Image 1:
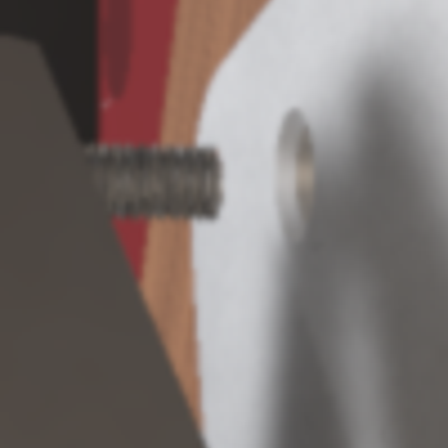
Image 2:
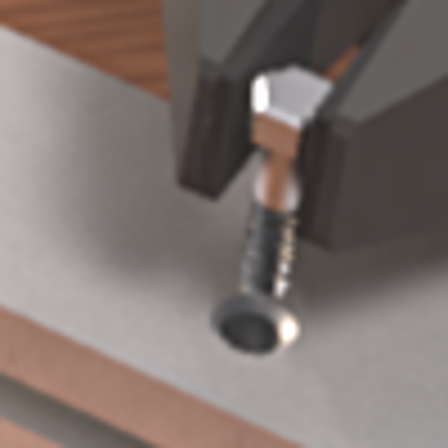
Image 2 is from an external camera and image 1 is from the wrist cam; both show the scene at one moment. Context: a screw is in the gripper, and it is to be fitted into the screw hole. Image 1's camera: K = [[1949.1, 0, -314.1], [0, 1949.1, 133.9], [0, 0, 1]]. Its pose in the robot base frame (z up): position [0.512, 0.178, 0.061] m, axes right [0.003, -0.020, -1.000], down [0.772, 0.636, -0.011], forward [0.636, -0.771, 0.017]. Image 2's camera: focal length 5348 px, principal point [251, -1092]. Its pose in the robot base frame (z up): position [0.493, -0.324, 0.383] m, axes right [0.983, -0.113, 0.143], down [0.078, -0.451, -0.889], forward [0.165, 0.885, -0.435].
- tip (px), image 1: [215, 183]
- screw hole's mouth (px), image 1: [293, 174]
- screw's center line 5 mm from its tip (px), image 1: [135, 182]
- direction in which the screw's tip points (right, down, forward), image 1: [1.00, 0.01, -0.02]
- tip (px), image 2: [262, 283]
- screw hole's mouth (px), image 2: [252, 325]
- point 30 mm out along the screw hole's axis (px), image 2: [296, 87]
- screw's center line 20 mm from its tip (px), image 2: [291, 124]
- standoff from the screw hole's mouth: 0.0050 m
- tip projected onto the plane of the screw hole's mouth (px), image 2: [255, 322]
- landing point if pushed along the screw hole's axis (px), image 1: [294, 184]
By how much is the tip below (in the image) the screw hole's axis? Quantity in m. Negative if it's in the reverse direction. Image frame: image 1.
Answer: 0.0006
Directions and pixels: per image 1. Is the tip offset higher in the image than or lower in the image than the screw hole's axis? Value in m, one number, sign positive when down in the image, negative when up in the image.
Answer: 0.0006
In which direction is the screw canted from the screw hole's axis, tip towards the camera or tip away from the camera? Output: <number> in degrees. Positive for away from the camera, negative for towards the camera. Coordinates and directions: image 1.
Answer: 0
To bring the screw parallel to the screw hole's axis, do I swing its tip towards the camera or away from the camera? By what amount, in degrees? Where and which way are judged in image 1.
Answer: 0°
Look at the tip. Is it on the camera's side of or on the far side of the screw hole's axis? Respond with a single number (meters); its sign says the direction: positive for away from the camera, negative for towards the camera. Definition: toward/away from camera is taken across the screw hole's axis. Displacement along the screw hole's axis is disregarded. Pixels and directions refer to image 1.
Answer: -0.0002
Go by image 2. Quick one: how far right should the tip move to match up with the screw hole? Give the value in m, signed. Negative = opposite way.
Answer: -0.0002
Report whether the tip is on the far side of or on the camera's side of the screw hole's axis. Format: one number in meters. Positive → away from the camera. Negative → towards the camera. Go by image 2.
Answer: 0.0006
